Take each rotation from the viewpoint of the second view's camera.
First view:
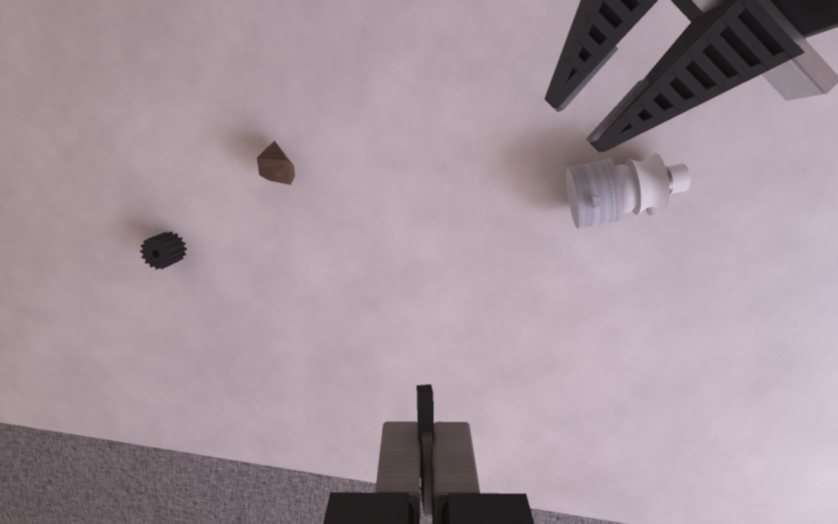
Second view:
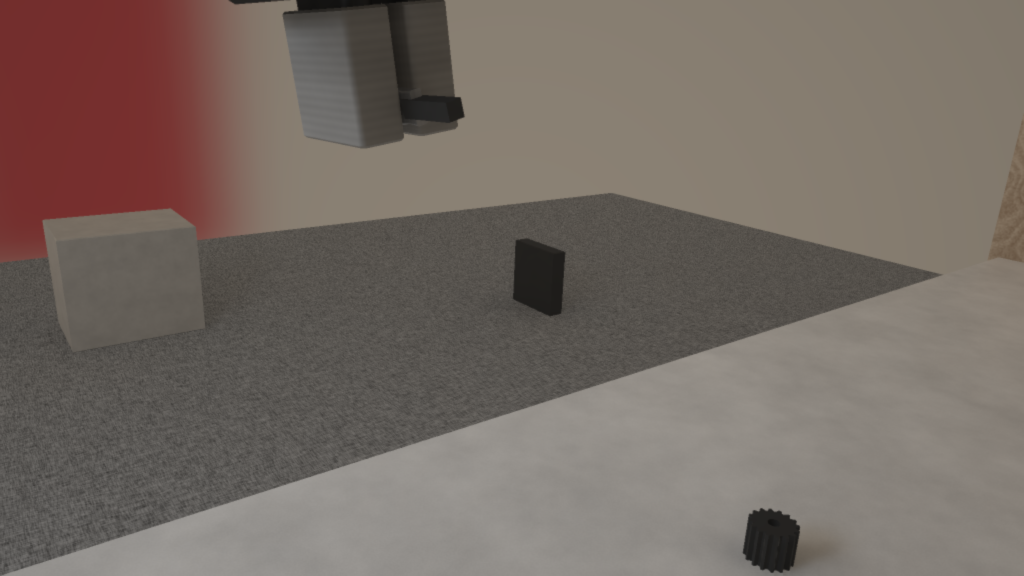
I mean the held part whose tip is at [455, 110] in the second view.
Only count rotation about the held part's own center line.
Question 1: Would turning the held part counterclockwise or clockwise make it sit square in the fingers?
clockwise
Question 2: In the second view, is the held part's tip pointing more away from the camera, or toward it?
toward
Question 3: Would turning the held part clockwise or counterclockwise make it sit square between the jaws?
clockwise
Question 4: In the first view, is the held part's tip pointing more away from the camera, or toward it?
toward
